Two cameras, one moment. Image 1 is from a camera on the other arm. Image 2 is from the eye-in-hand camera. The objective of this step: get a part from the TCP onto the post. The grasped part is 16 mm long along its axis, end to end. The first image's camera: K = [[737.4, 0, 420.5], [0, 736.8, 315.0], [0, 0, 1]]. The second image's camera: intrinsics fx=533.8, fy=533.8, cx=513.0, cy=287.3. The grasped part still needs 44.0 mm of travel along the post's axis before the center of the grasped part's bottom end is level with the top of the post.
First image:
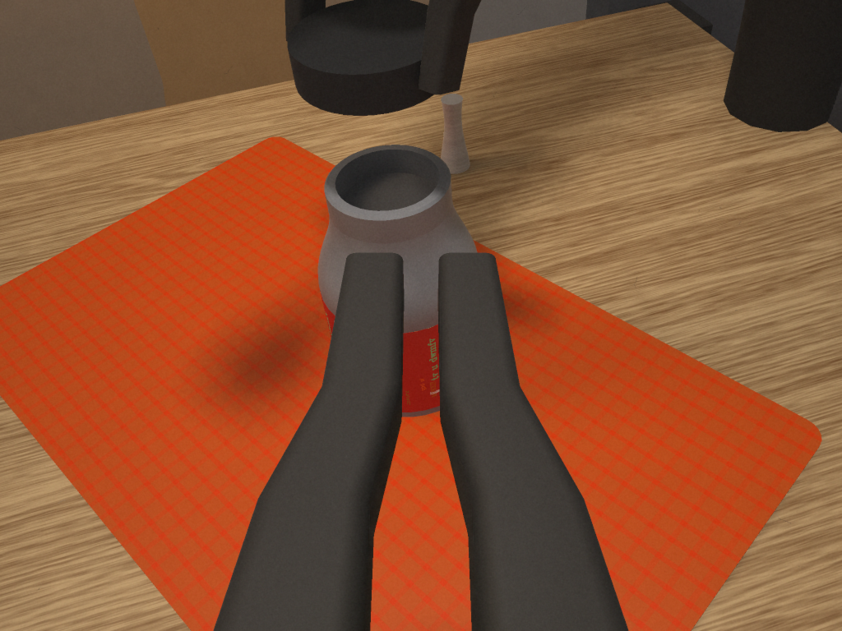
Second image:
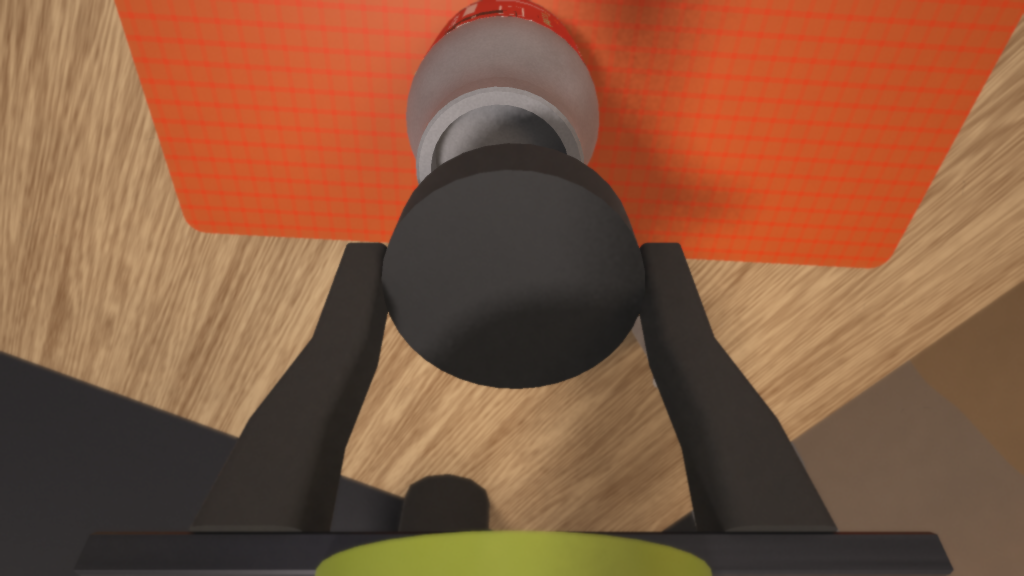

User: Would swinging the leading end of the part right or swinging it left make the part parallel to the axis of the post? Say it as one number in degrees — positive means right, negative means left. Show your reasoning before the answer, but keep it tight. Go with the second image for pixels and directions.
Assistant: Leading end at (514, 258)
10 mm back along its center line: (513, 280)
If it were straight, that would be at (514, 280)
The difference has a component of 0.8 px left
At about 4.27 px/mm, that's 0.8 / 4.27 = 0.2 mm
Its tail end leans asin(0.2 / 10) = 1° that way, so its leading end points right
So: -1
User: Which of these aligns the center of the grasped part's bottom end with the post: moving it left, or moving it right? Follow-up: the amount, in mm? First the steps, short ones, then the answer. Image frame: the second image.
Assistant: Leading end at (514, 258), post at (500, 175)
Gap along the axis ≈ 44.0 mm
Pushed straight on, it lands at (514, 185)
Its miss has a component of 14.0 px right
Scale that way ≈ 3.17 px/mm
Offset = 14.0 / 3.17 = 4.4 mm
So: 4.4 mm left
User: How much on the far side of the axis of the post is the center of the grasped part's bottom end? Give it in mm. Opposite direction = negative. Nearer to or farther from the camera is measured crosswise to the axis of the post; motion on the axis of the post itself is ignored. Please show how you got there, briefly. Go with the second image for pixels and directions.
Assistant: The second image: leading end at (514, 258), post at (500, 175)
The first image: leading end at (372, 73), post at (387, 178)
Let g be the gap along the axis, d the offset away from the second image's camera, and s the offset to the right in the second image
s ≈ 4.4 mm
In the second image it looks 20.1 mm out along the axis: 0.39 g + 0.92 d - 0.03 s = 20.1
In the first image it looks 39.3 mm out along the axis: 0.82 g + 0.38 d + 0.42 s = 39.3
Solving: g = 44.2 mm, d = 3.3 mm
So: +3.3
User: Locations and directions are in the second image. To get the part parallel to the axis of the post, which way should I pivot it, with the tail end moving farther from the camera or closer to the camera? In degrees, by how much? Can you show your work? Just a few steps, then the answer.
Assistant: If it were straight, the part would be seen about 31° from end-on
It's seen about 31° from end-on
Its tail end leans 31 - 31 = 0°
So: 0°
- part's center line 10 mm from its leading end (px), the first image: (369, 48)
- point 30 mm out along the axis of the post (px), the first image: (378, 114)
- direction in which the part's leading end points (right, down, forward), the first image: [0.07, 0.68, 0.73]
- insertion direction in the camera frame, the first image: [0.07, 0.70, 0.71]
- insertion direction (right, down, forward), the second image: [0.00, -0.57, 0.82]
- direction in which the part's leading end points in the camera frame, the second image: [0.02, -0.56, 0.83]
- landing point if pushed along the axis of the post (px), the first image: (385, 171)
